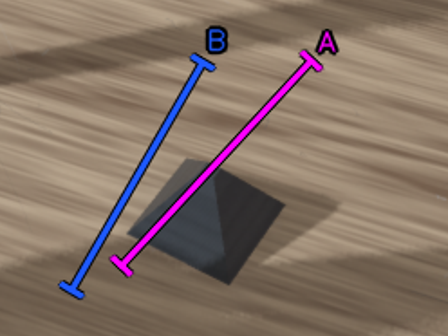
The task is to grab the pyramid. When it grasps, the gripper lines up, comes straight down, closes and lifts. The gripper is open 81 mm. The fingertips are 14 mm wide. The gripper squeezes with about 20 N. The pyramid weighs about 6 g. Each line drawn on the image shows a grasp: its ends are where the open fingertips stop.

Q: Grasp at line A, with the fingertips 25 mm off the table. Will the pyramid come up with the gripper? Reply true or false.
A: false
